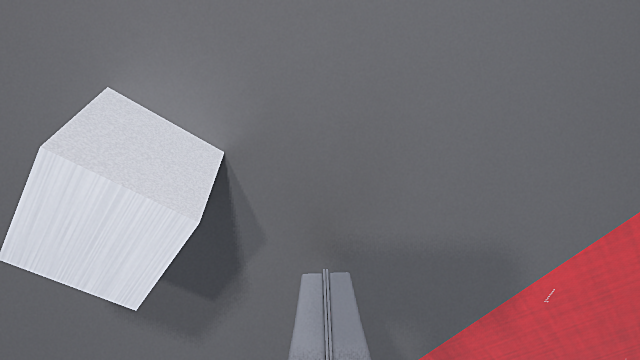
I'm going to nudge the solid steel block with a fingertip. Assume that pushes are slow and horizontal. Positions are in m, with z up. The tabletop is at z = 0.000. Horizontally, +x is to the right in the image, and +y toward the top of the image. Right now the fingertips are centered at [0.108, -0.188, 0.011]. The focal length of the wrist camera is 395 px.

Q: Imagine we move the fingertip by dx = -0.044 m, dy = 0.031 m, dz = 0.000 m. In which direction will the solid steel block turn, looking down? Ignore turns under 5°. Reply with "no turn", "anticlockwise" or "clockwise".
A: no turn
